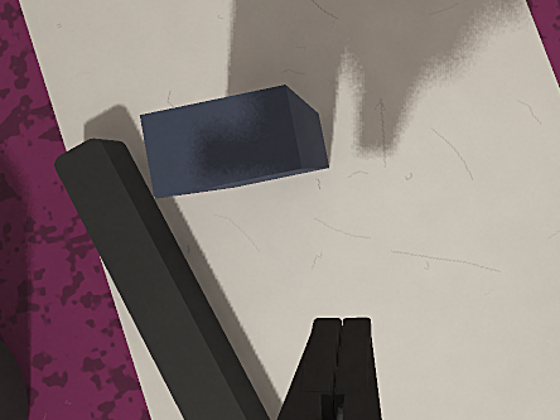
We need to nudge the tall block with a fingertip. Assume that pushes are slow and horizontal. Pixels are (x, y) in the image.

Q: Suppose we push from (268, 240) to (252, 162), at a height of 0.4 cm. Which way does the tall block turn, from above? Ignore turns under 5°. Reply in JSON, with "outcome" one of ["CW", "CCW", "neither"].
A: {"outcome": "CW"}

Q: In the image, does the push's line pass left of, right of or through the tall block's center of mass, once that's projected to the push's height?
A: Left of it

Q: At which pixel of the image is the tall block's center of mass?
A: (254, 146)

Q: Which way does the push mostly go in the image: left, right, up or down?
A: up
